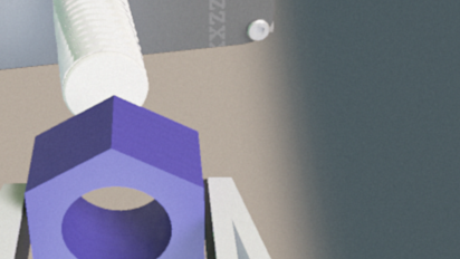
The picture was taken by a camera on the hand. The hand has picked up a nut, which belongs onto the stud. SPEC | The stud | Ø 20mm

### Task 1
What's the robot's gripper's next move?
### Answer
Tilt the nut's rear end 8° right, pivoting on its leading end. Shift the nut 3.6 mm toward the camera. Then guide it straight on.
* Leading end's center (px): (118, 170)
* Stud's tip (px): (105, 90)
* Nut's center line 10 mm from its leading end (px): (117, 204)
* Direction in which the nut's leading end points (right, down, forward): [0.01, -0.43, 0.90]
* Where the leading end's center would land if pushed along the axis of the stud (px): (106, 104)
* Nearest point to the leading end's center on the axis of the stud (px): (118, 155)
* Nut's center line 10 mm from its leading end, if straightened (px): (124, 203)
